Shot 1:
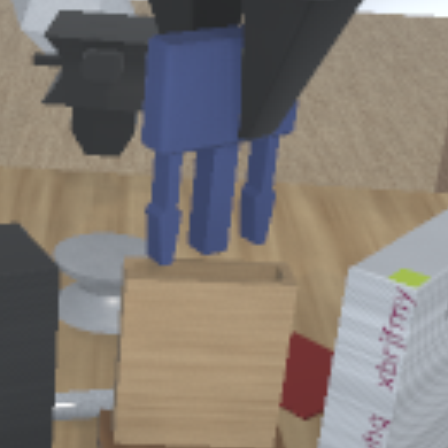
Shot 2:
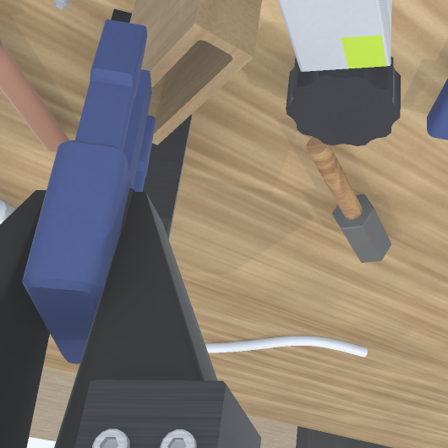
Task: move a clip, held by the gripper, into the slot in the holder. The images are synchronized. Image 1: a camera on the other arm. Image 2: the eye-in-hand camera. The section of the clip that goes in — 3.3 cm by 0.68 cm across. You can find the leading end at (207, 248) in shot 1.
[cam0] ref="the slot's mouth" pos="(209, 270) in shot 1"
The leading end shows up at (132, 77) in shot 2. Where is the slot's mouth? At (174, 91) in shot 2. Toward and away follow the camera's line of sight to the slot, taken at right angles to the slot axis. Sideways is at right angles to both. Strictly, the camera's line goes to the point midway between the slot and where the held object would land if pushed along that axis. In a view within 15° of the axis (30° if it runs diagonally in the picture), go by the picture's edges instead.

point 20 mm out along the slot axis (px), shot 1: (218, 188)
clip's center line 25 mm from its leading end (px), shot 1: (217, 147)
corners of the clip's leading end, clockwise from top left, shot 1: (145, 254), (249, 232), (266, 243), (161, 266)
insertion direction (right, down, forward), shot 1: [-0.05, 0.89, 0.46]
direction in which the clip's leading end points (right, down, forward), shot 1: [-0.04, 0.88, 0.48]
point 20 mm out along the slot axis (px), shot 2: (156, 175)
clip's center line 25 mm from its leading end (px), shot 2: (108, 190)
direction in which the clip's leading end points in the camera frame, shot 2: [-0.01, -0.88, 0.47]
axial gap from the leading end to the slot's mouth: 1.7 mm
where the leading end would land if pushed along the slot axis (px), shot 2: (134, 70)
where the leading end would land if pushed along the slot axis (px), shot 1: (206, 255)
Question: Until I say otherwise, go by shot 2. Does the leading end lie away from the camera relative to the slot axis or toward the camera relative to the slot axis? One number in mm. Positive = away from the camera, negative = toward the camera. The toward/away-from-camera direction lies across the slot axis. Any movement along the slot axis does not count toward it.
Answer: -2.9
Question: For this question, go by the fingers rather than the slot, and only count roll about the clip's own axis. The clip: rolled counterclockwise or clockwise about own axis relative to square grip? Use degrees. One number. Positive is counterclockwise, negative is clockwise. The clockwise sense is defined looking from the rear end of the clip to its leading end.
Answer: -13
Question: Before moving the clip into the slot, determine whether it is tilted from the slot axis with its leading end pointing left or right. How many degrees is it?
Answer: 1 deg left
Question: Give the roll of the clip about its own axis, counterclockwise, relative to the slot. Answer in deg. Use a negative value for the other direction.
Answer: 29
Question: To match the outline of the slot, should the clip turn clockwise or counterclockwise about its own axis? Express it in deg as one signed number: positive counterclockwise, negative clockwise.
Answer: -29
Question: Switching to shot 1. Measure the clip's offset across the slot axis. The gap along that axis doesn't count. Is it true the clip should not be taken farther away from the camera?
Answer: Yes
